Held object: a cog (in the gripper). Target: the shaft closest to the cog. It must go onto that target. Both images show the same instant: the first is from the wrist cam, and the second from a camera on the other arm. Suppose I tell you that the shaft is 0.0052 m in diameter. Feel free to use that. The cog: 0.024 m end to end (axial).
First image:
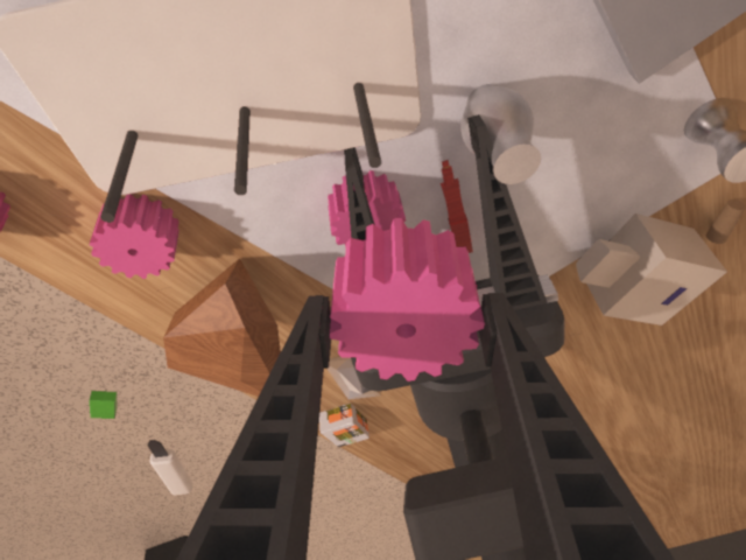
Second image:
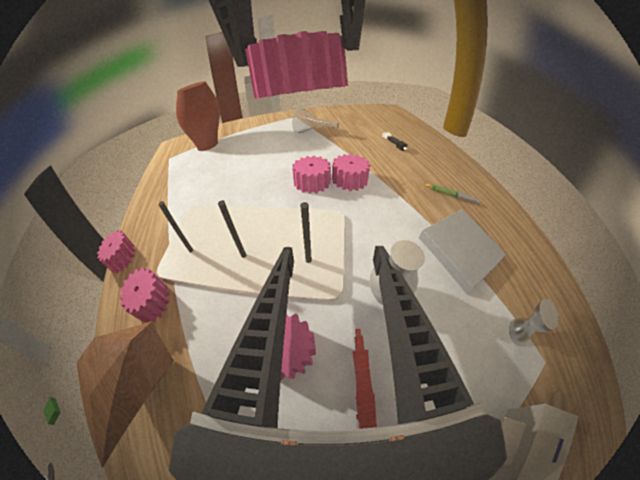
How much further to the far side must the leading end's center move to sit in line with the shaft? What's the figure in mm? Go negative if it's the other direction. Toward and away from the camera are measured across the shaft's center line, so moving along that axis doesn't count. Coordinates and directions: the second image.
-5.9

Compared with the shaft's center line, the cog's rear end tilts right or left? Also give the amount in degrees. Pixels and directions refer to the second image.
5° left

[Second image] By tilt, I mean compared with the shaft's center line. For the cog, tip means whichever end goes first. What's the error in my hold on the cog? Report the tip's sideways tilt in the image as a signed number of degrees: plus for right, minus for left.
5°

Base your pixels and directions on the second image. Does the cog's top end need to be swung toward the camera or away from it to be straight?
The top end needs to be swung toward the camera.

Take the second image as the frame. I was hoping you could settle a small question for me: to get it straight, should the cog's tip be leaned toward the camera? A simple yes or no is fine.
No
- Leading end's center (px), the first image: (403, 275)
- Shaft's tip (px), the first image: (375, 162)
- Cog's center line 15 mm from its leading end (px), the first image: (404, 308)
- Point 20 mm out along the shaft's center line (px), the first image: (382, 194)
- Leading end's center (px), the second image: (301, 89)
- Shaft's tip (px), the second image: (304, 204)
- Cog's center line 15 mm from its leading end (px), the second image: (296, 59)
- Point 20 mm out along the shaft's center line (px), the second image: (302, 177)
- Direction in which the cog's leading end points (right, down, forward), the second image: [0.10, 0.75, 0.65]
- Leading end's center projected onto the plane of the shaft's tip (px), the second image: (306, 198)
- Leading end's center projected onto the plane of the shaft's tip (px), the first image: (374, 150)
